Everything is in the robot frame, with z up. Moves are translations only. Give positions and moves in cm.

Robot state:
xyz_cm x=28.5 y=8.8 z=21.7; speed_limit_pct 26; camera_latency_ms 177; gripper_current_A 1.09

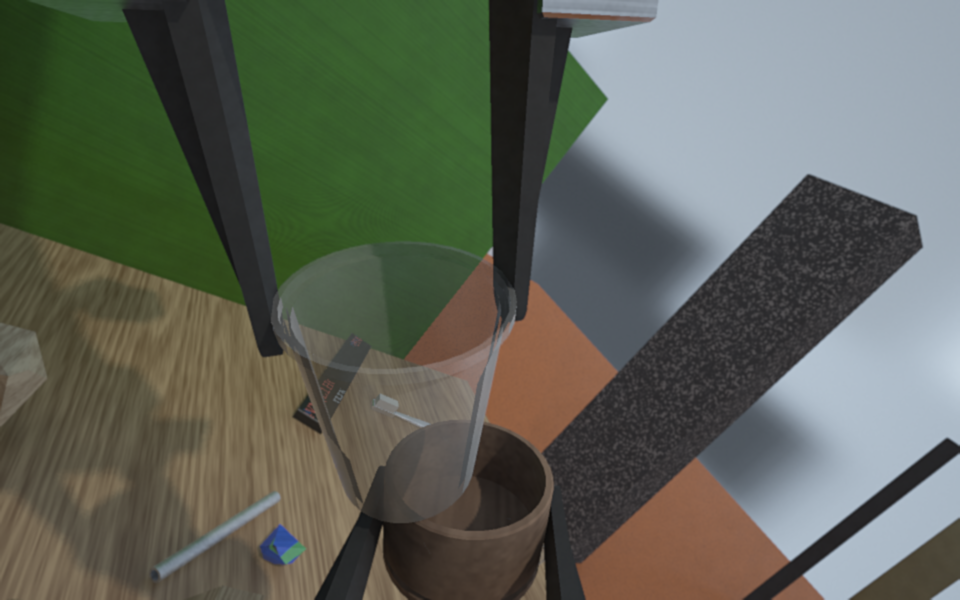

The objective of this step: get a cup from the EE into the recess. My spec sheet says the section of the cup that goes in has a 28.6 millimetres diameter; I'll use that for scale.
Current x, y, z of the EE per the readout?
x=28.5 y=8.8 z=21.7
